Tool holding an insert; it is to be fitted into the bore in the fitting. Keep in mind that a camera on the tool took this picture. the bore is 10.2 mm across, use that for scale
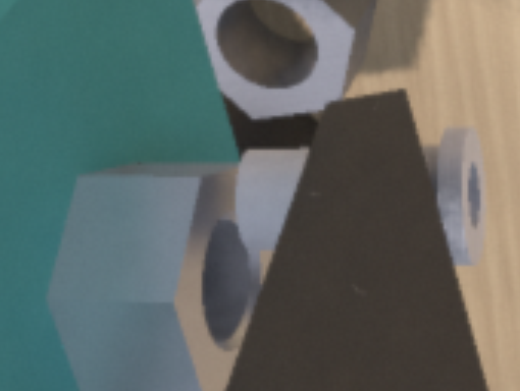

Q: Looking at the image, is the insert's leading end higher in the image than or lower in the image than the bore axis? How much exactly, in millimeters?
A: Higher, 6.7 mm
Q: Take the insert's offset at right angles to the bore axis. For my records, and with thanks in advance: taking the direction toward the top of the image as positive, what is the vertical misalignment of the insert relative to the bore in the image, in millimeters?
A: +6.7 mm
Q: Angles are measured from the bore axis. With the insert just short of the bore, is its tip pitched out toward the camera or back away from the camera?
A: Out toward the camera
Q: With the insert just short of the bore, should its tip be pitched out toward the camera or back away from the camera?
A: Back away from the camera
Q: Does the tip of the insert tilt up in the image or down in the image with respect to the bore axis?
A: Down
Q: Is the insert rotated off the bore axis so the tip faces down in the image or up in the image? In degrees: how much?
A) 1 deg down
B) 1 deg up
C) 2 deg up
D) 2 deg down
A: D
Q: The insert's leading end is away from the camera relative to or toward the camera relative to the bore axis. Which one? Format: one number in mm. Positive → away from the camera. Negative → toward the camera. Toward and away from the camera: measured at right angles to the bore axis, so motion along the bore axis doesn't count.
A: -1.6
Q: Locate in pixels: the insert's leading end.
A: [250, 199]
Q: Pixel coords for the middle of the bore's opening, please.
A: [232, 280]
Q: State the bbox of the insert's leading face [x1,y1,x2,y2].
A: [235, 150, 265, 250]
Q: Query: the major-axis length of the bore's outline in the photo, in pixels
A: 123 px
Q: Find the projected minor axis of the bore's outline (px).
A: 51 px
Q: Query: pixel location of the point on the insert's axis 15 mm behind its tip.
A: [425, 196]
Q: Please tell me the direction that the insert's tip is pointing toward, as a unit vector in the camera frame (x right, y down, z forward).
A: [-0.98, 0.06, 0.21]
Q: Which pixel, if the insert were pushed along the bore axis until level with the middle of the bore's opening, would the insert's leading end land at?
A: [227, 199]
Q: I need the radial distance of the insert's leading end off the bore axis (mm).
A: 6.9 mm
